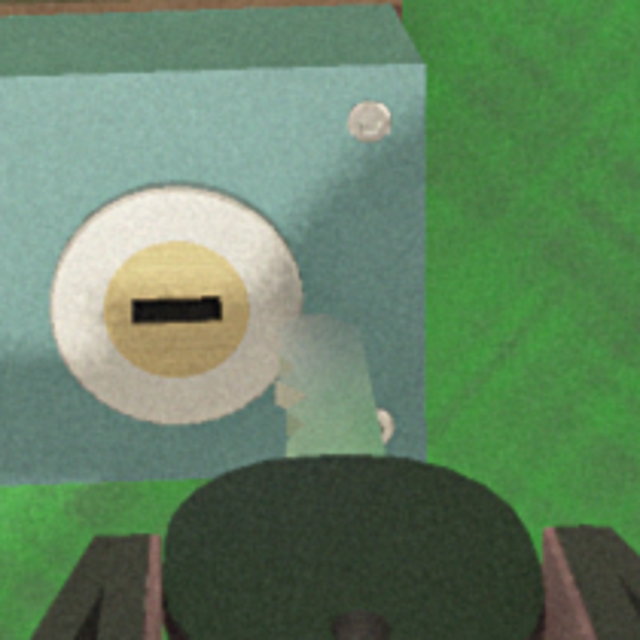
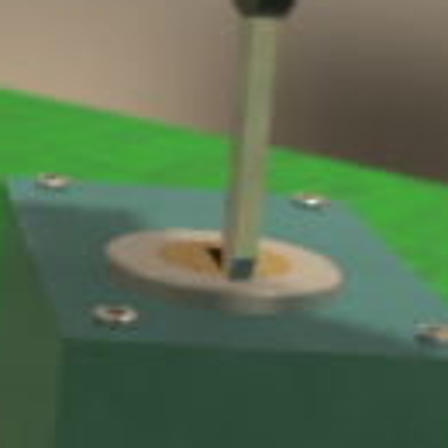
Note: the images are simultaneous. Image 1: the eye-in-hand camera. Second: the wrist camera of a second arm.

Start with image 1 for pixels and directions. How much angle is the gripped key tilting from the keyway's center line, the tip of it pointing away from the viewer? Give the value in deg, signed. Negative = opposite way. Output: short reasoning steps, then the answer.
Tip at [312, 325]
30 mm back along its center line: [338, 499]
If it were straight, that would be at [337, 487]
The difference has a component of 12.8 px away from the viewer
At about 11.66 px/mm, that's 12.8 / 11.66 = 1.1 mm
Its tail end leans asin(1.1 / 30) = 2° that way, so its tip points toward the viewer
Final answer: -2
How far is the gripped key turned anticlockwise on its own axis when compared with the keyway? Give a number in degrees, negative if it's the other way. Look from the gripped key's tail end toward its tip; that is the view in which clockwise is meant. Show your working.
Across its tip, its midline runs from [299, 325] to [325, 325]
Matched to the keyway, that would run from [299, 325] to [325, 324]
So it's rolled about 1° clockwise
Final answer: -1
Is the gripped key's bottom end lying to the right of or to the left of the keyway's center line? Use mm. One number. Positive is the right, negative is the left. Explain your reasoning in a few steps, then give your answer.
Tip at [312, 325], keyway at [176, 310]
Gap along the axis ≈ 1.5 mm
Pushed straight in, it lands at [311, 318]
Its miss has a component of 134.4 px to the right
Scale that way ≈ 10.13 px/mm
Offset = 134.4 / 10.13 = 13.3 mm
Final answer: +13.3
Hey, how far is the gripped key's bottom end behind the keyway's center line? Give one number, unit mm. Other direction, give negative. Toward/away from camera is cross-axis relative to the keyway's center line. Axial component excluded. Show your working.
Image 1: tip at [312, 325], keyway at [176, 310]
Image 2: tip at [236, 277], keyway at [224, 258]
Let g be the gap along the axis, d the offset away from image 1's camera, and s the offset to the right in image 1
s ≈ 13.3 mm
In image 1 it looks 0.7 mm out along the axis: 0.4 g + 0.91 d - 0.1 s = 0.7
In image 2 it looks -1.7 mm out along the axis: 0.97 g - 0.05 d - 0.23 s = -1.7
Solving: g = 1.5 mm, d = 1.6 mm
Final answer: +1.6
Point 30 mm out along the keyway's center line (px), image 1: [166, 466]
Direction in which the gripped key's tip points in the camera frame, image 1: [-0.02, -0.24, 0.97]
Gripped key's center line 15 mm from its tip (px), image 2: [248, 128]
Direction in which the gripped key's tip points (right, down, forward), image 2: [-0.08, 0.96, 0.27]
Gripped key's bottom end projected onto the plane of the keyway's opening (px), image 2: [234, 292]
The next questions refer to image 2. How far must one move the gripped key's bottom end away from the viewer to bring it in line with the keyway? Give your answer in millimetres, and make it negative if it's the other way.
+13.3
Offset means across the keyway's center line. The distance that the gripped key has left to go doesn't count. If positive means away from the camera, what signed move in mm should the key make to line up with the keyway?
+13.3 mm
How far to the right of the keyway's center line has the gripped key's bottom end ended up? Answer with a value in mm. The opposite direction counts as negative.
+1.4
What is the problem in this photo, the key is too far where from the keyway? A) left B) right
B
